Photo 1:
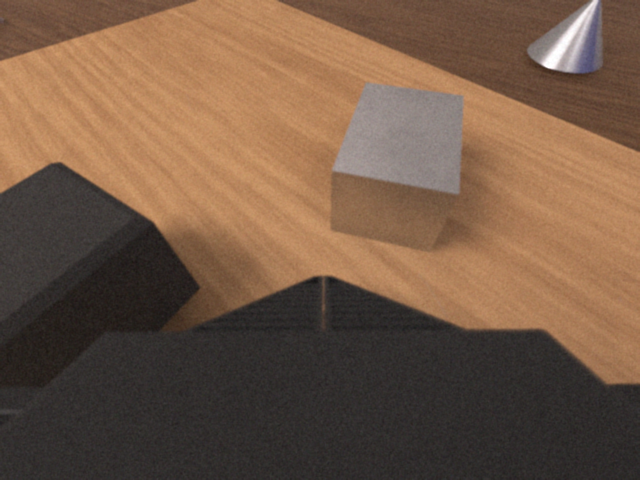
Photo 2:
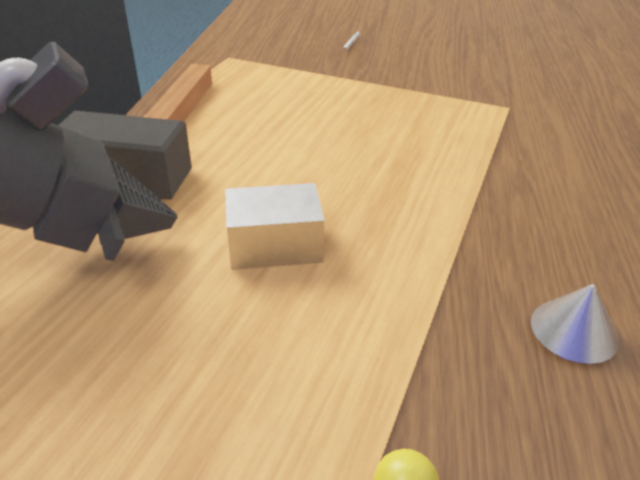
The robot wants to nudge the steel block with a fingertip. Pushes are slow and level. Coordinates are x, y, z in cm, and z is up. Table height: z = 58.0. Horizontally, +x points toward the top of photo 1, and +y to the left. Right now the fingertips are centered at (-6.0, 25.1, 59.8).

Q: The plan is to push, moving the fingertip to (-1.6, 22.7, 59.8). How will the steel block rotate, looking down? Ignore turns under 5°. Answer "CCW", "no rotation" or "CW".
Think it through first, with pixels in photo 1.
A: The push goes from (323, 289) to (377, 196).
In photo 1, it goes mostly up.
The center of mass is at (396, 163).
The push's line passes through the center of mass.
Pushing up, through the center of mass, slides it with almost no turn.
Answer: no rotation

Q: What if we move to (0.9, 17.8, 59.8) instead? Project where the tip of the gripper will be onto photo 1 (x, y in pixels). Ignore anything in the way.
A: (475, 157)

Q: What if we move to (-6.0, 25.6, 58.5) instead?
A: (312, 304)

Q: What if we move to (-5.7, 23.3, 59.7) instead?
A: (374, 283)
